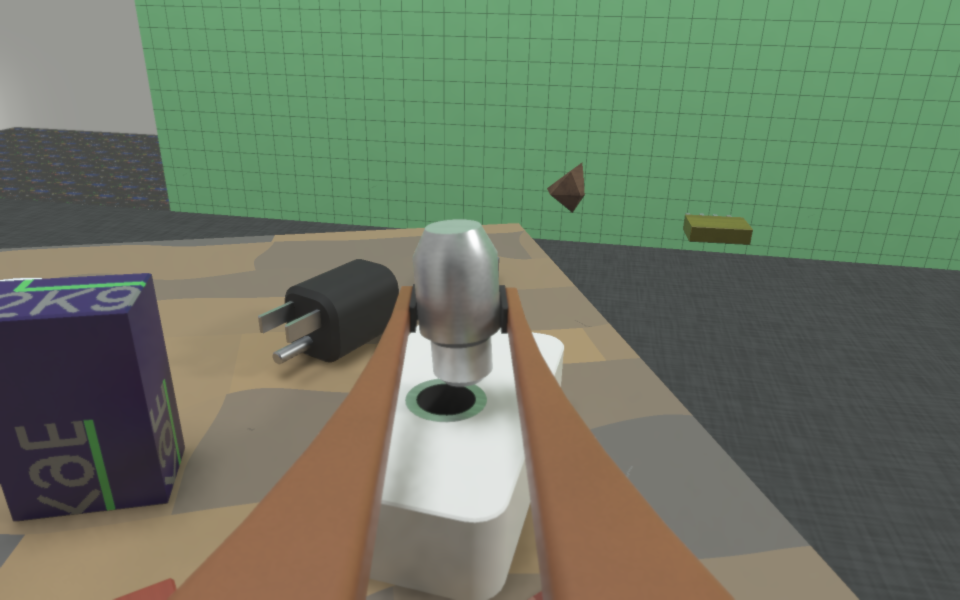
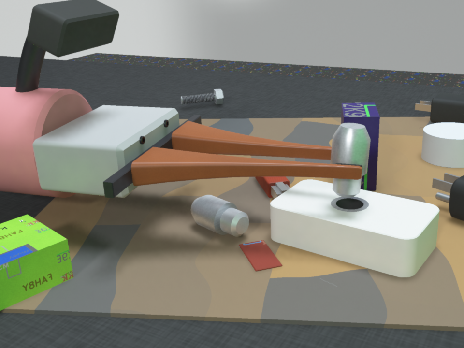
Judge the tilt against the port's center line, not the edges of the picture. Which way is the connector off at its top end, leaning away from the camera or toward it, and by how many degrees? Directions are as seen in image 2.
Away from the camera, 4°
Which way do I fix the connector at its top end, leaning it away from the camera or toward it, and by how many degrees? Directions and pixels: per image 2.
Toward the camera, 4°
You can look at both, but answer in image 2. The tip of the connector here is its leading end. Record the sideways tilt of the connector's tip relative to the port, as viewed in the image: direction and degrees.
Left, 4°
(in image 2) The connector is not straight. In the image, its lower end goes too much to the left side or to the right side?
left
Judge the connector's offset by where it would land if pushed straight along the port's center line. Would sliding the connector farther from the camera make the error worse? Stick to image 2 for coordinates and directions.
No
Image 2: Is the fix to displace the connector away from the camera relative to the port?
Yes
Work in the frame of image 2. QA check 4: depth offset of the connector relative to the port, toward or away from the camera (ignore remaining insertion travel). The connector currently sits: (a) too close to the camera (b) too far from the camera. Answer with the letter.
a
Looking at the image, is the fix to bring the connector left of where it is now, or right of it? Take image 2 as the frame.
The fix is to bring it right.
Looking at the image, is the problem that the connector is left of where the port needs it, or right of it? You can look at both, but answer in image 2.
It's left of it.
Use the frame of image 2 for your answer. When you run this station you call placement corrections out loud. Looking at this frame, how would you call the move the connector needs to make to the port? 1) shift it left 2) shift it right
2
